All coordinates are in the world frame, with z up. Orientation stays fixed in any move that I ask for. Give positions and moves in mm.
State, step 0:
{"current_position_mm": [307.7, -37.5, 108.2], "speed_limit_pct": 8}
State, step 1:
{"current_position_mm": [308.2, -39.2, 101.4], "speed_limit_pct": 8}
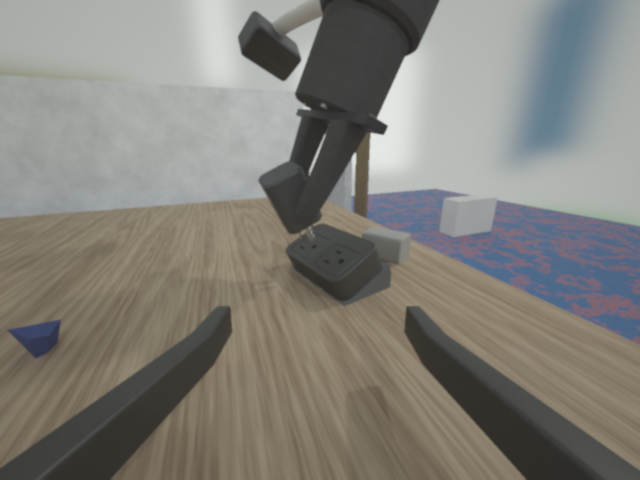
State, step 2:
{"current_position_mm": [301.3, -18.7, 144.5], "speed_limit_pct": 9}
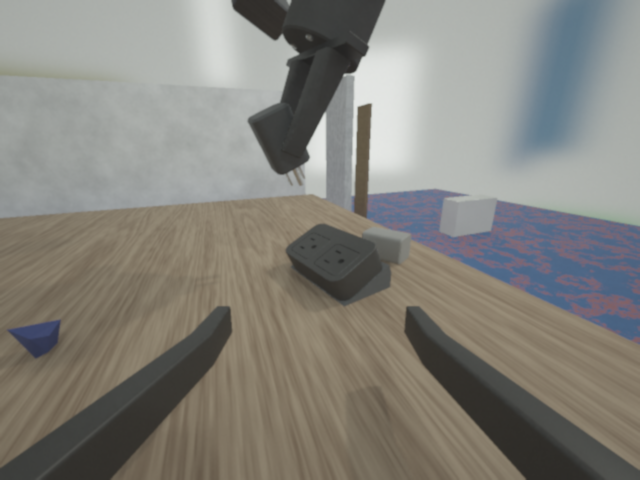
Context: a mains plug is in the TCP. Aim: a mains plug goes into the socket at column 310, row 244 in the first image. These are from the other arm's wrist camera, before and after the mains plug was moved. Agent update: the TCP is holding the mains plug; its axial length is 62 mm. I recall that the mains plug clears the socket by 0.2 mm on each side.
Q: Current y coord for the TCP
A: -18.7
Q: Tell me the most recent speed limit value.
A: 9%
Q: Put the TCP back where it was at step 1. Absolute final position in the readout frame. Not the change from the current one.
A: [308.2, -39.2, 101.4]
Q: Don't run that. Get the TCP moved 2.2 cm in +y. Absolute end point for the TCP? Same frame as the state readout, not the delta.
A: [301.3, 3.3, 144.5]
